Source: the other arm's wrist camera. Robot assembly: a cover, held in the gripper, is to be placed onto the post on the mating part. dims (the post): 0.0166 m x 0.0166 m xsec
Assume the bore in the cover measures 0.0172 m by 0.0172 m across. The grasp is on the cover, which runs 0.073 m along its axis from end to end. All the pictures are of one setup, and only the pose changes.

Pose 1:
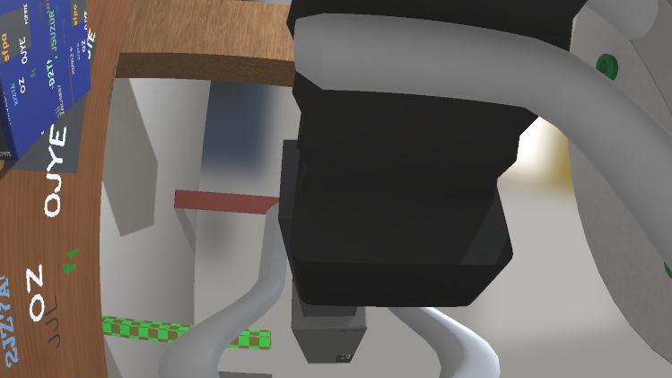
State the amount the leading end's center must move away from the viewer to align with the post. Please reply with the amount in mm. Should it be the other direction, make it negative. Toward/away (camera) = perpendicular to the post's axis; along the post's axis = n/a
+9.4
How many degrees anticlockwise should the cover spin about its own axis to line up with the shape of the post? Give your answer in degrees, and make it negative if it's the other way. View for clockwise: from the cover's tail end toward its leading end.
+3
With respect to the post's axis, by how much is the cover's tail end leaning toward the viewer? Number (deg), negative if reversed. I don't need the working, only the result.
-4
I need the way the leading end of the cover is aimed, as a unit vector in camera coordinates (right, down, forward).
[0.00, 0.53, 0.85]

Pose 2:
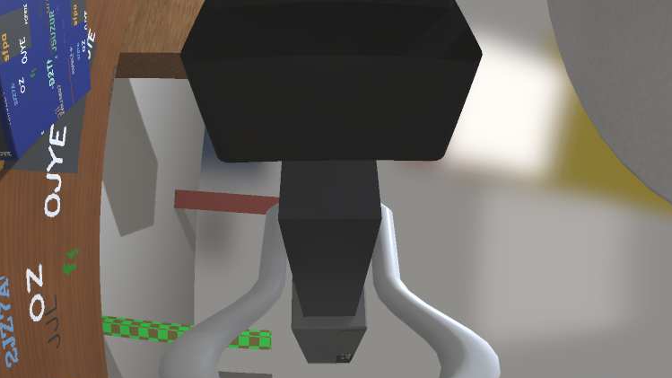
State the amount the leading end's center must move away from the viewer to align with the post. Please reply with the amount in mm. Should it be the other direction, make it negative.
0.0
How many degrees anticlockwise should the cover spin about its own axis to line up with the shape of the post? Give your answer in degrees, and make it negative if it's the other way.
0
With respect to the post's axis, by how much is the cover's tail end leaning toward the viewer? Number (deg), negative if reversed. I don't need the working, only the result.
0
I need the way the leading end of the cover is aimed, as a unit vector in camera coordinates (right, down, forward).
[0.00, 0.46, 0.89]

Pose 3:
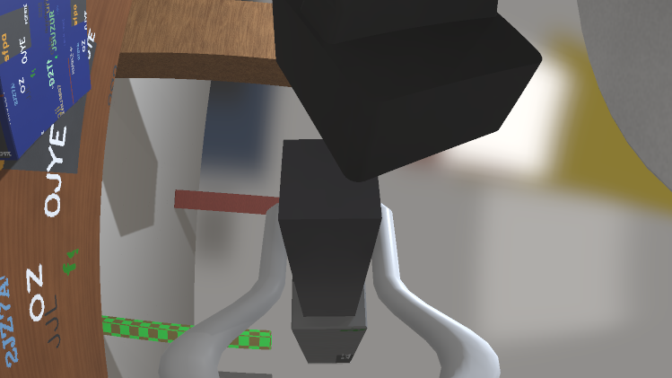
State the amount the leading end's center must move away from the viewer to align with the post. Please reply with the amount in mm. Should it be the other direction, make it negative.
-5.0
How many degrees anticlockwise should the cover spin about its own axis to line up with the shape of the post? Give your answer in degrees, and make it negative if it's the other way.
-25
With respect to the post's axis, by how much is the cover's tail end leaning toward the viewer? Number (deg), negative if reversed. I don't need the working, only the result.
+3
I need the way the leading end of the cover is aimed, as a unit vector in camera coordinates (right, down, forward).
[-0.05, 0.41, 0.91]

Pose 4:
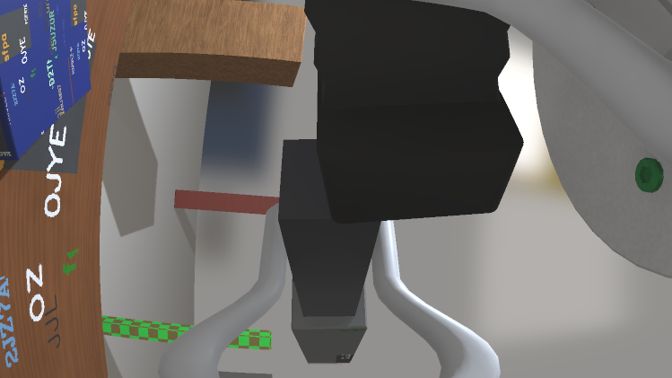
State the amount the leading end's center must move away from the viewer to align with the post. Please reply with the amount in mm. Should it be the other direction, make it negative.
-3.3
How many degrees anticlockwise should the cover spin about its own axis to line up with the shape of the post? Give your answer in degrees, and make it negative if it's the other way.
0
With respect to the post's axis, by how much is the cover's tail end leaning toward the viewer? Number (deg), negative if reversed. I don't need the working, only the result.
-3
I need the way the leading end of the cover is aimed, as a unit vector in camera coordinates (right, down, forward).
[0.12, 0.52, 0.85]

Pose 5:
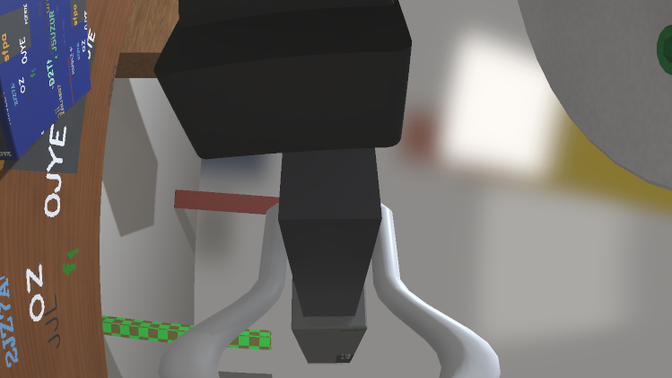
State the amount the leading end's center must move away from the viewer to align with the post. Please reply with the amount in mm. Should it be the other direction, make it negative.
-3.8
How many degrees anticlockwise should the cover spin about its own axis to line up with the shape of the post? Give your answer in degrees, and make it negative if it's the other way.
0
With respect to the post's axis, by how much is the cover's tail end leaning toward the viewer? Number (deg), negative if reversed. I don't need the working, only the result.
-1
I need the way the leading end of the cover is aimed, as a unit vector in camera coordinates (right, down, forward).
[0.07, 0.47, 0.88]

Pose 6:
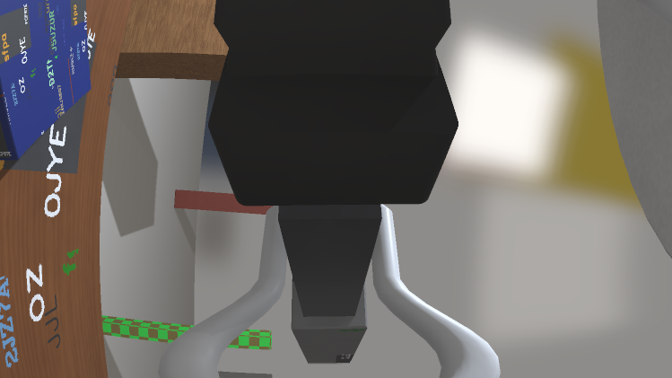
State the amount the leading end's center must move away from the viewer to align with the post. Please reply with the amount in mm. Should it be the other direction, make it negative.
0.0
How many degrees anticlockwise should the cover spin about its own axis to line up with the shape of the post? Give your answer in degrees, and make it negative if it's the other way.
0
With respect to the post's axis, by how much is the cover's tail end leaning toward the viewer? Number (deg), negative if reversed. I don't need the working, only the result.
0
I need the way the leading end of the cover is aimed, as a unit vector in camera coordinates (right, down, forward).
[0.00, 0.46, 0.89]

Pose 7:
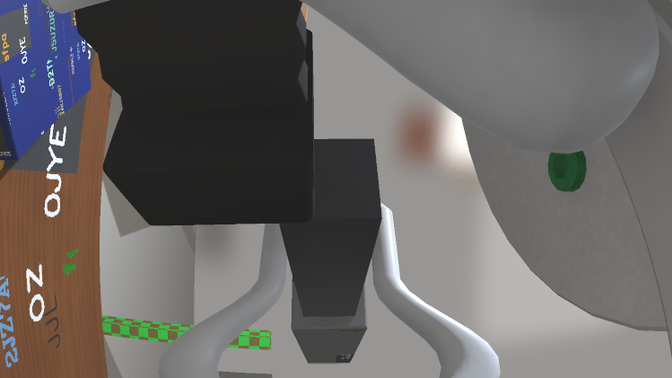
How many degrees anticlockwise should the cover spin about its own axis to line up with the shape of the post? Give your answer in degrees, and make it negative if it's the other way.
-1
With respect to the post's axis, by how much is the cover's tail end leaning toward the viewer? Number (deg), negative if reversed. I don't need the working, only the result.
+2
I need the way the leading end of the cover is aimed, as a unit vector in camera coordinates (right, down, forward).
[-0.02, 0.43, 0.90]
